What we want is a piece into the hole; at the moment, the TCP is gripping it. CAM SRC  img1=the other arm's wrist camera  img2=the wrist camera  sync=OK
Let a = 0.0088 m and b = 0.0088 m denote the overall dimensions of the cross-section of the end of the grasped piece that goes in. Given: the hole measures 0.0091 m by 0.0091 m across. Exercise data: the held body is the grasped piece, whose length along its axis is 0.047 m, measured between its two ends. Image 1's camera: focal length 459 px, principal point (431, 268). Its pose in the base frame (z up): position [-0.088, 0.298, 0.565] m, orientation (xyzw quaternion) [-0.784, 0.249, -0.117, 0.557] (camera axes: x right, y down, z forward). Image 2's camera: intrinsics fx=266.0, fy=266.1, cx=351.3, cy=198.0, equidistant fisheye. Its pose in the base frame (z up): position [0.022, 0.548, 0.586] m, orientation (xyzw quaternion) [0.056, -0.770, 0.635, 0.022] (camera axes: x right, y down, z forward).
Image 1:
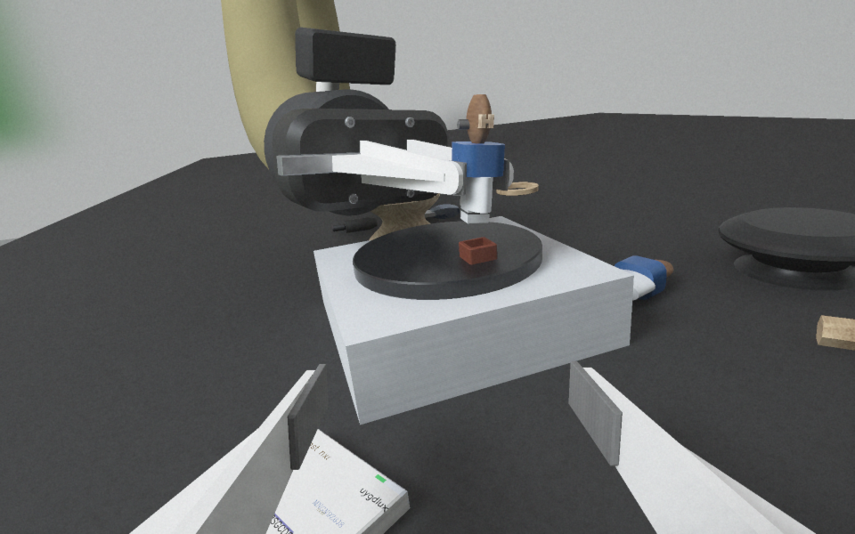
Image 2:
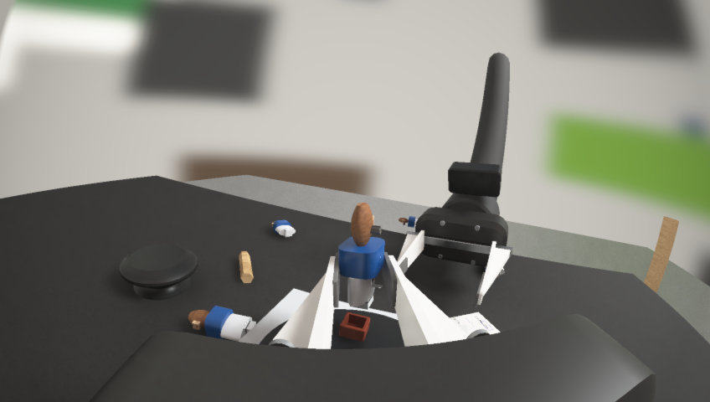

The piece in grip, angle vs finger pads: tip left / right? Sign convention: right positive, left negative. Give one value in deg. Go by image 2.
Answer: 0
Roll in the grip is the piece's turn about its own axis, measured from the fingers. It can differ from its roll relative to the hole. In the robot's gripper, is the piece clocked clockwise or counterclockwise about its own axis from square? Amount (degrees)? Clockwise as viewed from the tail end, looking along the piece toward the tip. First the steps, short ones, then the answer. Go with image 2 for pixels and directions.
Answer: Across its tip, its midline runs from (353, 302) to (370, 305)
Square in the fingers, that would run from (352, 303) to (370, 303)
So it's rolled about 21° clockwise
So: Clockwise, 21 deg
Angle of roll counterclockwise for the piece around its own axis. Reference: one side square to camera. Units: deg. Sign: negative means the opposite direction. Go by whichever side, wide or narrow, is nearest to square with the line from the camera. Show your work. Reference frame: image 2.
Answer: Across its tip, its midline runs from (353, 302) to (370, 305)
Square to the camera, that would run from (352, 303) to (370, 303)
So it's rolled about 18° clockwise
So: -18
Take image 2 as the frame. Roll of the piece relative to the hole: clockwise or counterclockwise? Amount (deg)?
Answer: Clockwise, 5 deg
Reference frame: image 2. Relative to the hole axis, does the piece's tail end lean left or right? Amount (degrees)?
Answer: Left, 6 deg
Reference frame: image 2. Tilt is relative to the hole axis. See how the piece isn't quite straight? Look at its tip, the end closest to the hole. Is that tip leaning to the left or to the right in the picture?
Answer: Right
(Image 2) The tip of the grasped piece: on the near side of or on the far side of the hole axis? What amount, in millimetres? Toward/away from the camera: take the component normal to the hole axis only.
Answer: Far side, 1.3 mm
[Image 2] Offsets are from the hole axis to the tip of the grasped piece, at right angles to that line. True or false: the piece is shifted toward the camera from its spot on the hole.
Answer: False
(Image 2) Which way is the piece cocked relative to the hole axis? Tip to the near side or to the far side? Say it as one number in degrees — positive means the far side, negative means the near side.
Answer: -1
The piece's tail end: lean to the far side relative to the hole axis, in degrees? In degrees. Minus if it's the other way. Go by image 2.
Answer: 1
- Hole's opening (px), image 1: (477, 242)
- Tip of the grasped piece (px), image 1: (474, 220)
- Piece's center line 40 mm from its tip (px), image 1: (478, 115)
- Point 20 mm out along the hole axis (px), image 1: (474, 194)
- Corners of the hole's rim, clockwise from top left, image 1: (462, 241), (482, 237), (492, 243), (471, 247)
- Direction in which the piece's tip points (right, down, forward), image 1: [-0.01, 0.95, 0.32]
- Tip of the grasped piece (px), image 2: (361, 303)
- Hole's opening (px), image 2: (355, 321)
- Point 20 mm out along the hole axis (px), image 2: (360, 286)
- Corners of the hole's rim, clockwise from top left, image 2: (349, 313), (367, 318), (362, 328), (343, 324)
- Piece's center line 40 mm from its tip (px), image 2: (362, 221)
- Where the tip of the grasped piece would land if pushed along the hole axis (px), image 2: (359, 319)
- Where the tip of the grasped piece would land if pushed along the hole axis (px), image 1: (476, 244)
